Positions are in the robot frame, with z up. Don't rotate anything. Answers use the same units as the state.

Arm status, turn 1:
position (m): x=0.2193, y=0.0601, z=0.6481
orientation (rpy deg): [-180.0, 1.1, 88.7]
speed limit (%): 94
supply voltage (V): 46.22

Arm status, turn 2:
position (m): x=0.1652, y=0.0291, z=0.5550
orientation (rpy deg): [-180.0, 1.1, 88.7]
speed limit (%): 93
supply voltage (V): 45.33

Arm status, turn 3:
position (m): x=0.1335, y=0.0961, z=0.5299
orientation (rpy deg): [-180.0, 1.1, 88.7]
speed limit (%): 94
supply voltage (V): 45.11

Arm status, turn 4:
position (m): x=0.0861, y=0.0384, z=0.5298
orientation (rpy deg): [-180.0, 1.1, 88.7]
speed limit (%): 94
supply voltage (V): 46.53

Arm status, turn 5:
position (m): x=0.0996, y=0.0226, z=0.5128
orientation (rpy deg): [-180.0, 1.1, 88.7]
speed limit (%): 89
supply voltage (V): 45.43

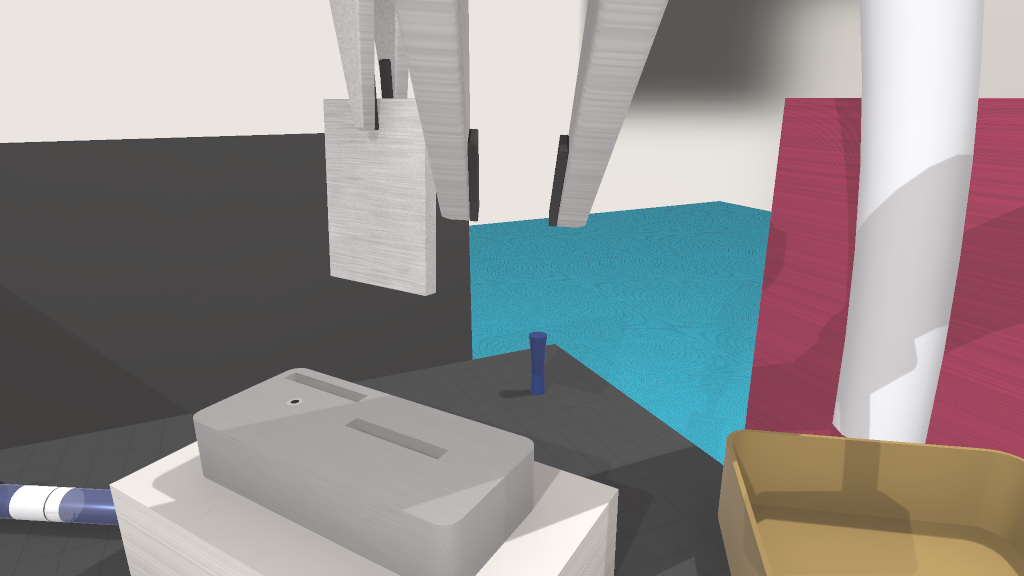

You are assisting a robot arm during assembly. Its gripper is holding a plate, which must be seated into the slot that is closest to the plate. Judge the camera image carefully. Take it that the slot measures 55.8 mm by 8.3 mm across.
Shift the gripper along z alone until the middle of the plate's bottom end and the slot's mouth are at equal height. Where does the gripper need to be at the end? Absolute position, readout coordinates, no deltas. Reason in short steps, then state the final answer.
Now at x=0.0996, y=0.0226, z=0.5128
Move by x=0.0000, y=0.0000, z=-0.0744
x: 0.0996 + 0.0000 = 0.0996
y: 0.0226 + 0.0000 = 0.0226
z: 0.5128 - 0.0744 = 0.4384
Answer: x=0.0996, y=0.0226, z=0.4384
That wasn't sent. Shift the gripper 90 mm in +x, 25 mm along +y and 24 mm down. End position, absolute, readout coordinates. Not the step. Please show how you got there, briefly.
Now at x=0.0996, y=0.0226, z=0.5128
Move by x=0.0900, y=0.0250, z=-0.0240
x: 0.0996 + 0.0900 = 0.1896
y: 0.0226 + 0.0250 = 0.0476
z: 0.5128 - 0.0240 = 0.4888
Answer: x=0.1896, y=0.0476, z=0.4888
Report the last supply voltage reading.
45.43 V
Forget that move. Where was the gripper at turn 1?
x=0.2193, y=0.0601, z=0.6481
